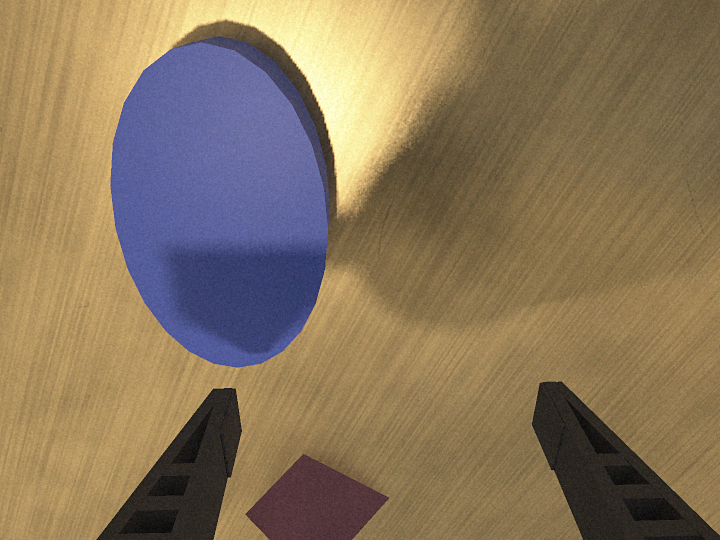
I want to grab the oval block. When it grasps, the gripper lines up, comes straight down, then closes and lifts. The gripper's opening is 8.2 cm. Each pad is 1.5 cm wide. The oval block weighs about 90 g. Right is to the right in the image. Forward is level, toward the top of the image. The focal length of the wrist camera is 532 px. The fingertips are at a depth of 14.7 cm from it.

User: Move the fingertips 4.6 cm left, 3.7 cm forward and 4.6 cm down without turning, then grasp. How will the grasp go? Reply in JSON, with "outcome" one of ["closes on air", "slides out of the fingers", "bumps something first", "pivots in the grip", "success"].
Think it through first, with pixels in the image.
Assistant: Open fingertips: (107, 221) and (366, 218)
Their height above the table: 0.6 cm
Way in: clear.
The fingers overlap it by 1.5 cm from their tips.
Width at the pads: 6.0 cm
Once gripped, the pads press on it head-on.
Weight: about 90 g
Center of mass: (229, 216), 0.3 cm horizontally from the middle of where it's gripped
The pads can hold that.
Answer: {"outcome": "success"}
